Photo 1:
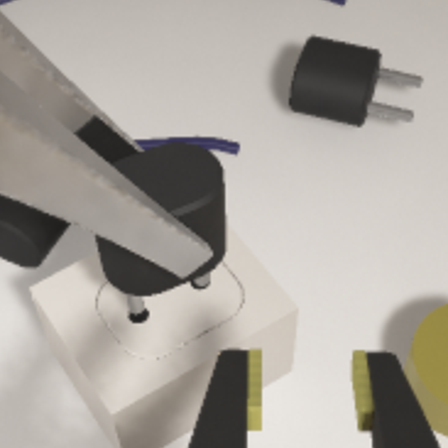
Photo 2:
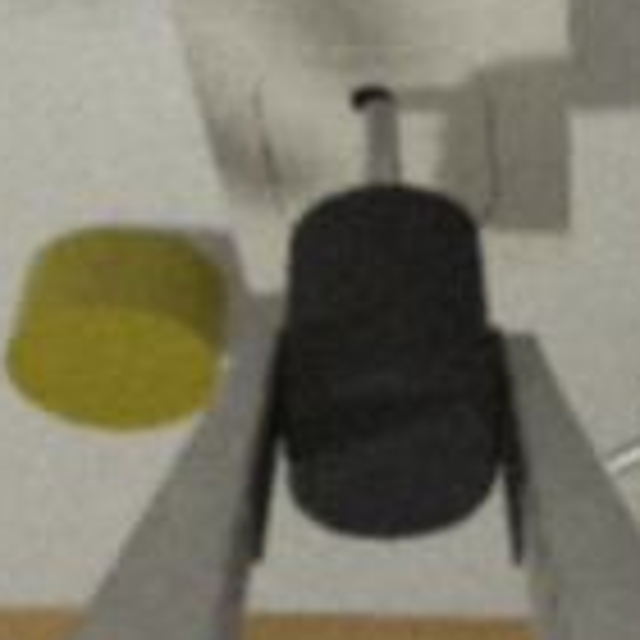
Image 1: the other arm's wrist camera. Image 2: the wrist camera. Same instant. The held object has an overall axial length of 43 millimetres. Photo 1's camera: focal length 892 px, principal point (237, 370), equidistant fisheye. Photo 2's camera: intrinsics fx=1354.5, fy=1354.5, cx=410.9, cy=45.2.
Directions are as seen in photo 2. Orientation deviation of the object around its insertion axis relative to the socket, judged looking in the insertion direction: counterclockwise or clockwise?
clockwise

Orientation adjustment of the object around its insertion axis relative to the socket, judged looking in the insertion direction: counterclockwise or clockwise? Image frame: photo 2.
counterclockwise
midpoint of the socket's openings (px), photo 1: (169, 297)
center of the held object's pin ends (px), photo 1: (169, 294)
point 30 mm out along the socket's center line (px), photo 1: (161, 226)
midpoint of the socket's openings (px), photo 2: (379, 153)
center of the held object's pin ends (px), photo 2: (379, 162)
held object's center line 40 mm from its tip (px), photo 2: (392, 443)
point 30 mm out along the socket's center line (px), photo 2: (378, 349)
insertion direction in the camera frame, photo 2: [-0.01, -0.67, 0.75]
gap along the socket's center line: 1.5 mm
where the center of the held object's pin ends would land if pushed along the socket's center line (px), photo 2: (380, 154)
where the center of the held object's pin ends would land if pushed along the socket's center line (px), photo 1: (170, 297)
